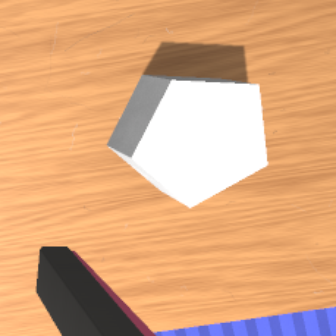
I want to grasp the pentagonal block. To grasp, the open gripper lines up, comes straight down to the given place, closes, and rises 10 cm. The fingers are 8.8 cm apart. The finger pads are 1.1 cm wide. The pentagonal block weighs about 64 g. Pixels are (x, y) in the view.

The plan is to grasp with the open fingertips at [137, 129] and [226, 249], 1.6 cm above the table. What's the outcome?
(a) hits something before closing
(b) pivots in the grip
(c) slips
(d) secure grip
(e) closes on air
a
